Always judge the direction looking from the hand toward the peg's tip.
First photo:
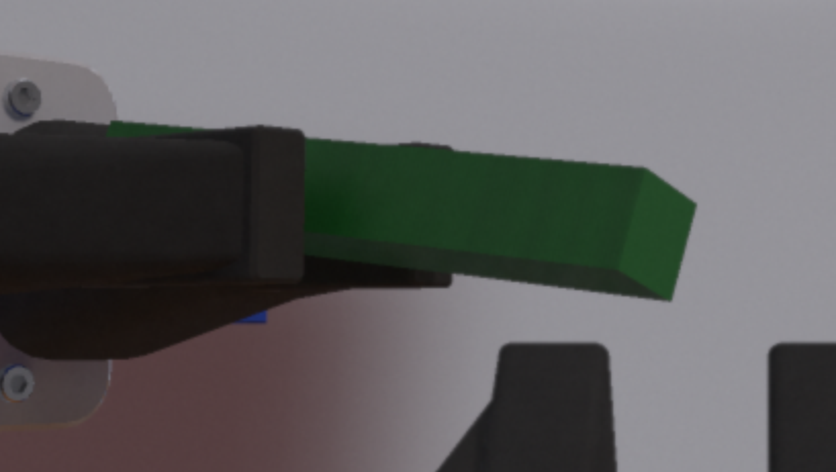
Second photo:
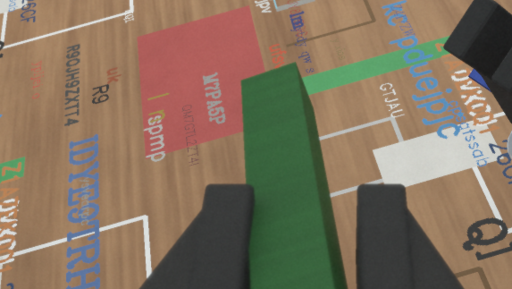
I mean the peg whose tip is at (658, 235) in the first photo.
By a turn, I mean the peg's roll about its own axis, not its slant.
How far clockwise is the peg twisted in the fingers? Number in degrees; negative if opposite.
-17

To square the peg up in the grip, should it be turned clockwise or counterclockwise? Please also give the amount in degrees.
Clockwise, 17°

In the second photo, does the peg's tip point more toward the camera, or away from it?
Away
